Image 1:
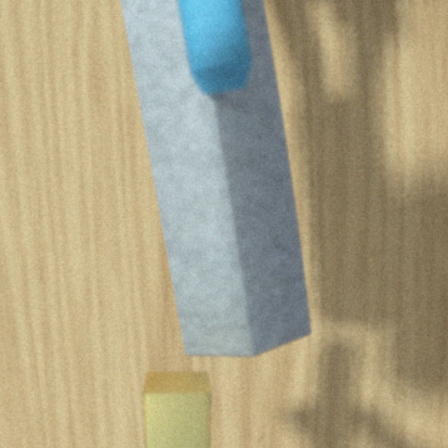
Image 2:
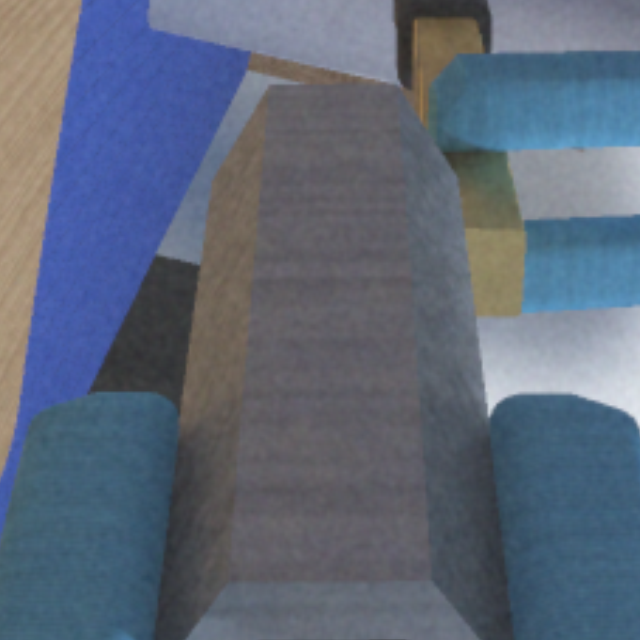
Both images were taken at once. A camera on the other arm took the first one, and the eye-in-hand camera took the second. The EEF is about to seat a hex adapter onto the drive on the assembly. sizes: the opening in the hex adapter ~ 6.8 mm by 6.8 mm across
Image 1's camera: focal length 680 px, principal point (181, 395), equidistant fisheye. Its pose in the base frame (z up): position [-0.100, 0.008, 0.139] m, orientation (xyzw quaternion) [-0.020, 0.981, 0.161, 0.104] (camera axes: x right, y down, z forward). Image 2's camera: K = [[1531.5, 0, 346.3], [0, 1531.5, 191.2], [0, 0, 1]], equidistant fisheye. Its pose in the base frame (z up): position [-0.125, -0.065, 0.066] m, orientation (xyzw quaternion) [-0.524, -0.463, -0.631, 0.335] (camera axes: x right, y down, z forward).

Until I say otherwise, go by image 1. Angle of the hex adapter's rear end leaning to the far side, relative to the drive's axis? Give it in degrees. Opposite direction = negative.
-2

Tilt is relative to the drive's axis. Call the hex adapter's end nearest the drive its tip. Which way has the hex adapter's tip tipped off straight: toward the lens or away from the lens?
Away from the lens, by 2°.

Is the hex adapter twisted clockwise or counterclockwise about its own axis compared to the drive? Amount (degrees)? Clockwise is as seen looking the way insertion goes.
Counterclockwise, 1 degree

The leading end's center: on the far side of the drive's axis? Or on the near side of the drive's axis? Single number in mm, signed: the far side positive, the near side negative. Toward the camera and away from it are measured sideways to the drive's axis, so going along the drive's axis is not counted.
10

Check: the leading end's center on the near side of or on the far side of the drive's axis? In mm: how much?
Far side, 10 mm

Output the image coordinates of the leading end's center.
(244, 334)

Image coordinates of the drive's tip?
(177, 382)

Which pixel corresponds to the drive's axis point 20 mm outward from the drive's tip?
(176, 171)

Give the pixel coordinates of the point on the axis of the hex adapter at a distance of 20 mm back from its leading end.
(216, 151)

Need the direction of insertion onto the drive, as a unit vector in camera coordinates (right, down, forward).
[0.00, 0.93, 0.36]

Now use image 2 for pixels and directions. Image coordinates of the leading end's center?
(334, 176)

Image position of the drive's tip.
(476, 273)

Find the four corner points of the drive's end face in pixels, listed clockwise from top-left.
(429, 228), (526, 229), (521, 317), (426, 315)

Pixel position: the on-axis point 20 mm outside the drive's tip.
(496, 422)

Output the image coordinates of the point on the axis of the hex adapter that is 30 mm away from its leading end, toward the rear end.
(333, 497)

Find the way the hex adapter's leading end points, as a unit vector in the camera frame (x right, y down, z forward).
[0.00, -0.51, 0.86]

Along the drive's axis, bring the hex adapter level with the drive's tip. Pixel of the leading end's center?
(335, 165)

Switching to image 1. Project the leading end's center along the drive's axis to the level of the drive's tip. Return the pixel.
(244, 352)

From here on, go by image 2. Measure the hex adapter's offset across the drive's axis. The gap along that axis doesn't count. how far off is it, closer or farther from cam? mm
closer, 8 mm

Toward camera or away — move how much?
8 mm away from the camera.
